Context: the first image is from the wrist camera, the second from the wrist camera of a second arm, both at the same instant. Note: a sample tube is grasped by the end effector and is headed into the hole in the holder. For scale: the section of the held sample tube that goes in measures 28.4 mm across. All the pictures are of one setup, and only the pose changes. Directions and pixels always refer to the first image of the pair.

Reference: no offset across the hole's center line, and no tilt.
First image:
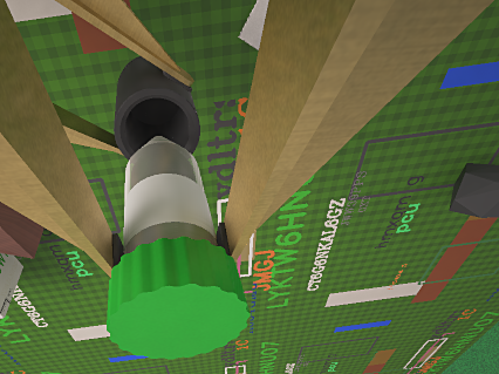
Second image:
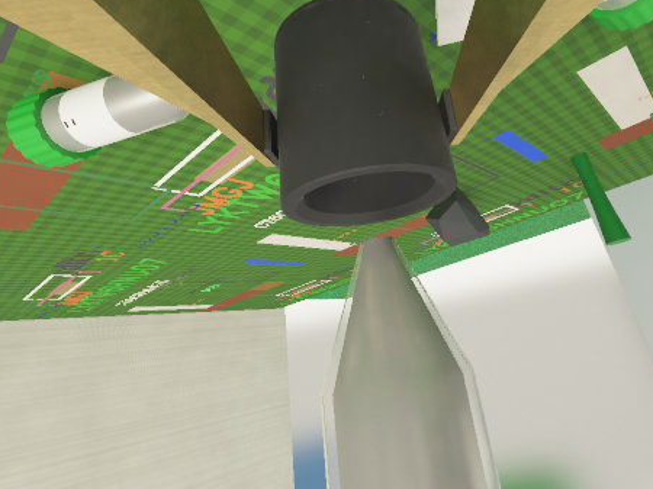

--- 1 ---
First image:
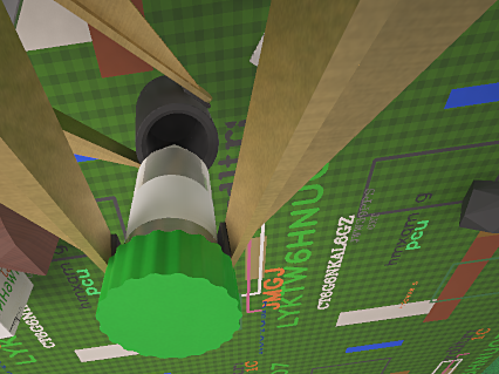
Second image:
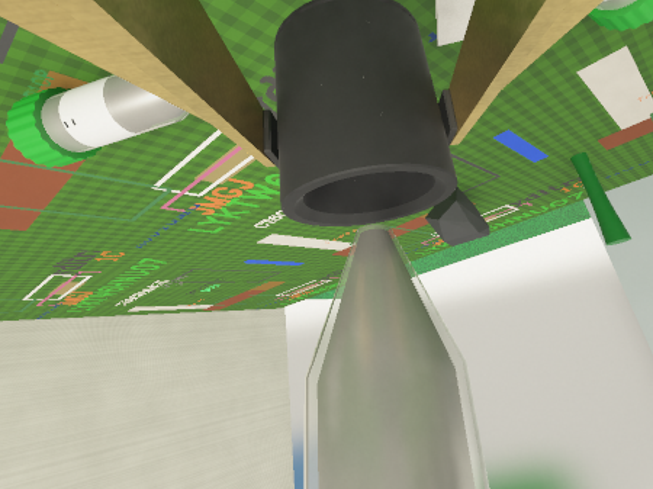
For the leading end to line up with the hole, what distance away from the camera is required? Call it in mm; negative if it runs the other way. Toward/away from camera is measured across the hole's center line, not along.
1.3
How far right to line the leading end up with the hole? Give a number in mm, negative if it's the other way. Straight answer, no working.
1.9

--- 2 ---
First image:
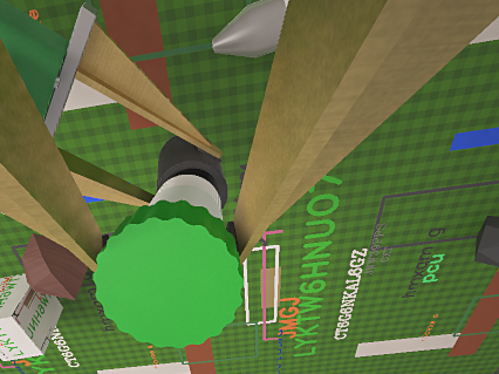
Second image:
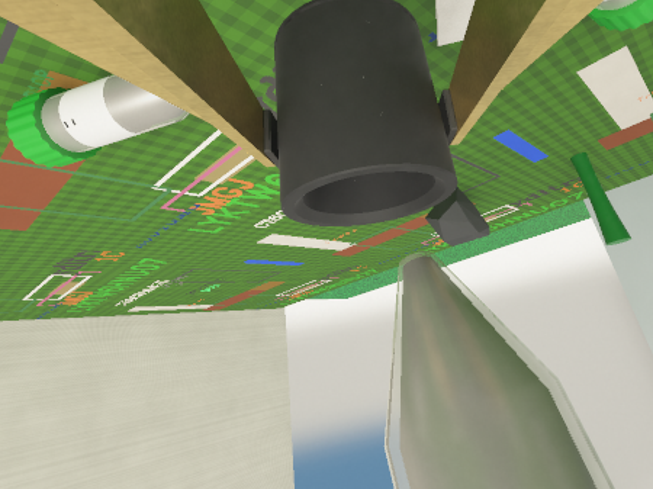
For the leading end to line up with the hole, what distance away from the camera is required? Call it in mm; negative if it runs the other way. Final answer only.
9.2
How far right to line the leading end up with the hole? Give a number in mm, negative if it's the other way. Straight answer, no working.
0.4

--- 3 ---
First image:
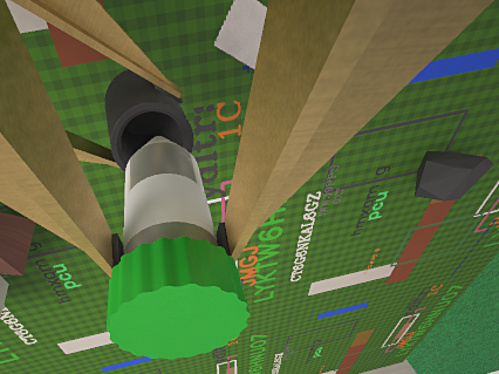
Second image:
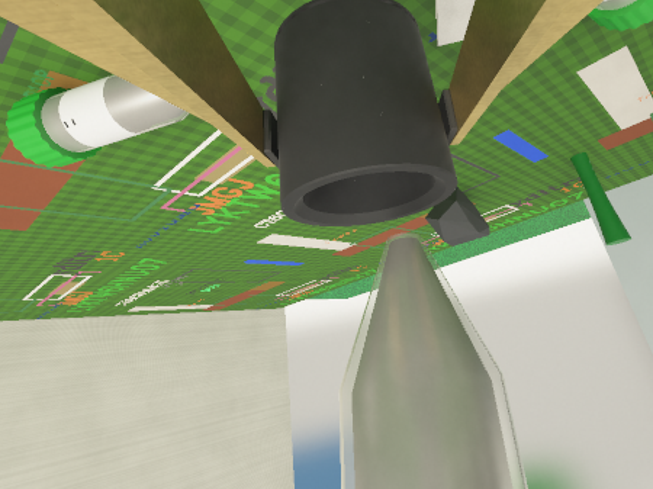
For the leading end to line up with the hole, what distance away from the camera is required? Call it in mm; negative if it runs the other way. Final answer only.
5.4
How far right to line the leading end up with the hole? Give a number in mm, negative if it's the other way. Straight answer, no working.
-2.7

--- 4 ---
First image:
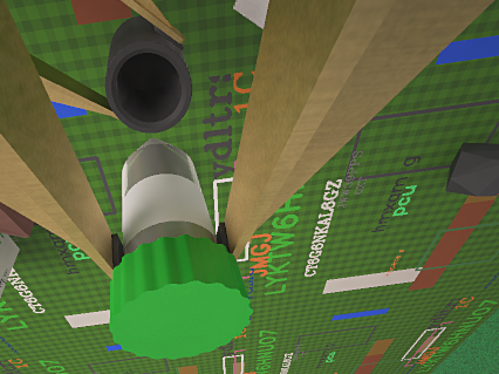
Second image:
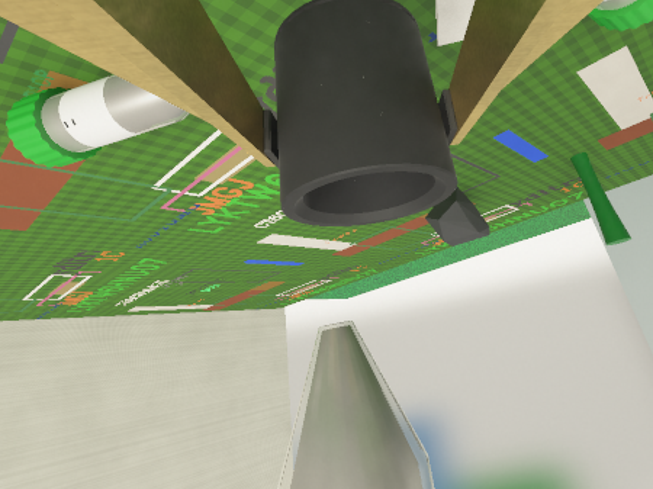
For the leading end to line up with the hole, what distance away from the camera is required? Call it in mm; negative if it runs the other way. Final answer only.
-13.6

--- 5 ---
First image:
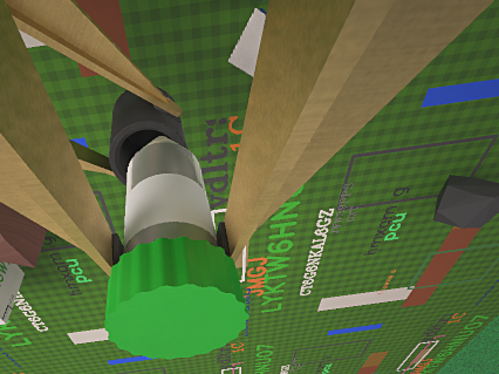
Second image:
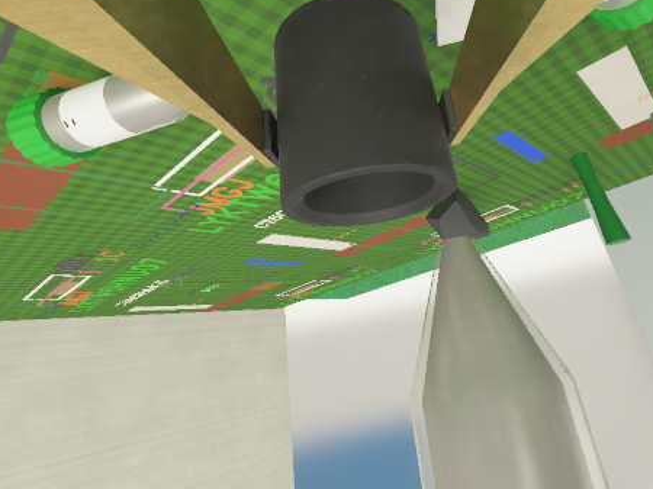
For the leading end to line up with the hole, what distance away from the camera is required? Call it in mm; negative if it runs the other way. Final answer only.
14.9
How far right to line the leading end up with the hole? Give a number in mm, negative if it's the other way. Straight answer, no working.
-6.4
